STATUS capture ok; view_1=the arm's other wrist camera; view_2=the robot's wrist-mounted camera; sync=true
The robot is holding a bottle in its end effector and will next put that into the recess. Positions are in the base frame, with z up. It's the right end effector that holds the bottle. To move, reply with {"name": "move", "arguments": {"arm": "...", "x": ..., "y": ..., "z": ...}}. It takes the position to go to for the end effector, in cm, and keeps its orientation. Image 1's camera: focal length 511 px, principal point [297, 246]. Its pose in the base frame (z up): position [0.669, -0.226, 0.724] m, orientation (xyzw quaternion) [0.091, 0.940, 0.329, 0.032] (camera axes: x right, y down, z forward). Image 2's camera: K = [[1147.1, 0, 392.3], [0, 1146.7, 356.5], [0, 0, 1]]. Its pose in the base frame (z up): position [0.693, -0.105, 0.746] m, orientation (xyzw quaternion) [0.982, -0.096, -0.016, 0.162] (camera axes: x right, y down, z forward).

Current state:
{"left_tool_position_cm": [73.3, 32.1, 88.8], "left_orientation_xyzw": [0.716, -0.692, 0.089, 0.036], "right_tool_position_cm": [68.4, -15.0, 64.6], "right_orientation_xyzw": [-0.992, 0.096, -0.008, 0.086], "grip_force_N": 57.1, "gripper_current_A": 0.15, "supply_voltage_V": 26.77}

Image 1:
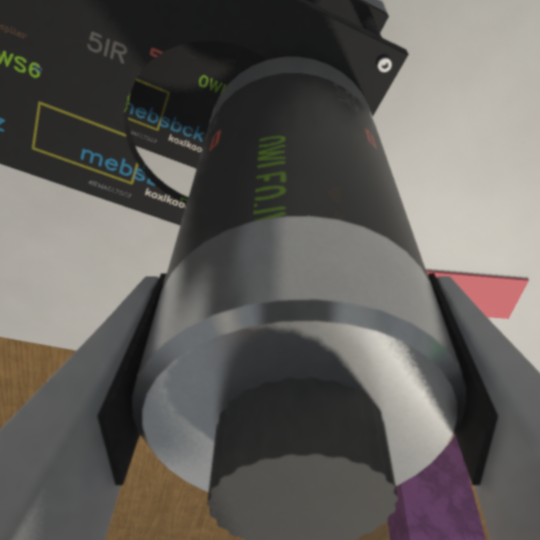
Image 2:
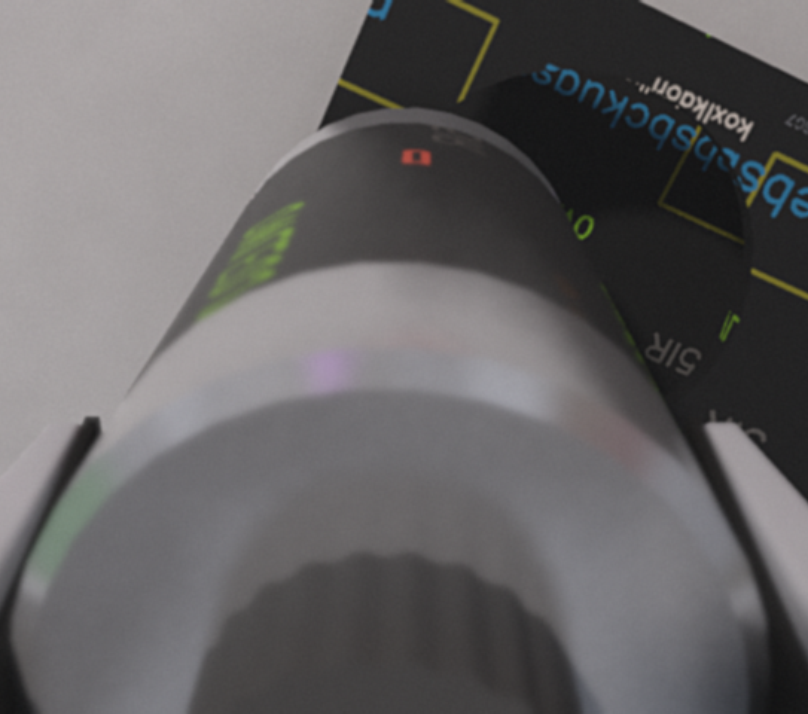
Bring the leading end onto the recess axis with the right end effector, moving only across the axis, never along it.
{"name": "move", "arguments": {"arm": "right", "x": 70.8, "y": -15.4, "z": 64.6}}
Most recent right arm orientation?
[-0.992, 0.096, -0.008, 0.086]
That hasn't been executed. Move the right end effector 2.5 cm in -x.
{"name": "move", "arguments": {"arm": "right", "x": 65.9, "y": -15.0, "z": 64.6}}
